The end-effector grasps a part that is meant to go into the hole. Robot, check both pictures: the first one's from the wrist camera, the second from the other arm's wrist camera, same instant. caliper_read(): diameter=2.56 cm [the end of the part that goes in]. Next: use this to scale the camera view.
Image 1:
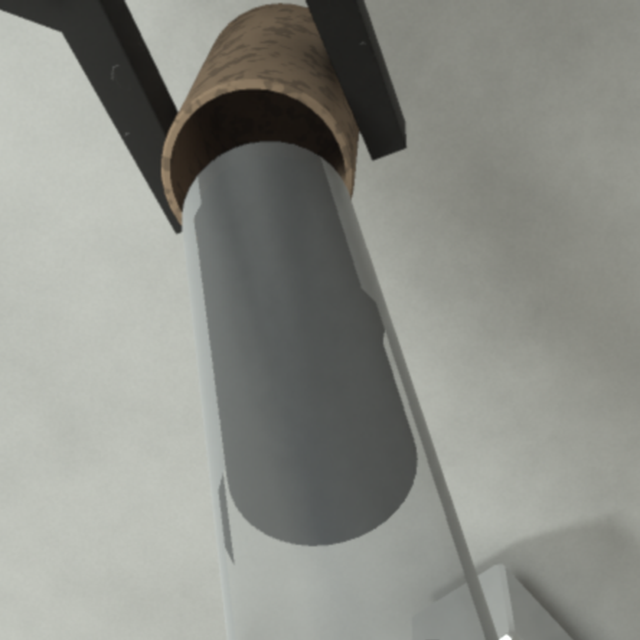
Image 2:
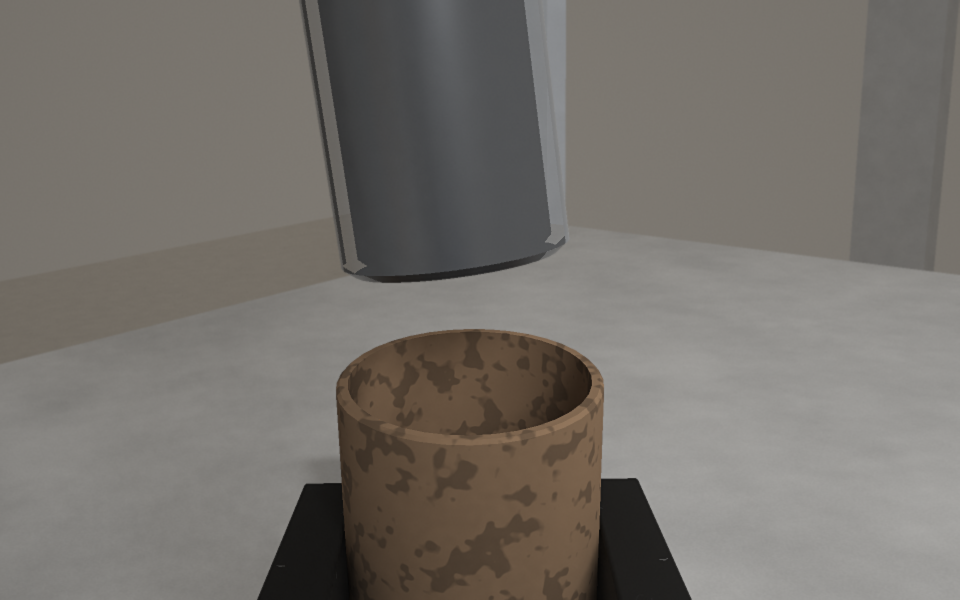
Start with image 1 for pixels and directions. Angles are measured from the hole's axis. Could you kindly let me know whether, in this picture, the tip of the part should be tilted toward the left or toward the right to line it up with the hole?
The tip should be tilted toward the right.
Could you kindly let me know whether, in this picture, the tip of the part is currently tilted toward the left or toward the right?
The tip is tilted toward the left.
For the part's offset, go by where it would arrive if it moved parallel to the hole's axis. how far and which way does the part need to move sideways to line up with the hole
3.2 mm left
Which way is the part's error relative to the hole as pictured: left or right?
Right
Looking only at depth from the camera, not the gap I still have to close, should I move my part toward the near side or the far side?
Toward the near side.
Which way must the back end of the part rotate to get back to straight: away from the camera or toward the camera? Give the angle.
Toward the camera, 3°
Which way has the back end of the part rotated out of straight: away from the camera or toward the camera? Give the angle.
Away from the camera, 3°
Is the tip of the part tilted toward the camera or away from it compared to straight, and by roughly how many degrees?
Toward the camera, 3°
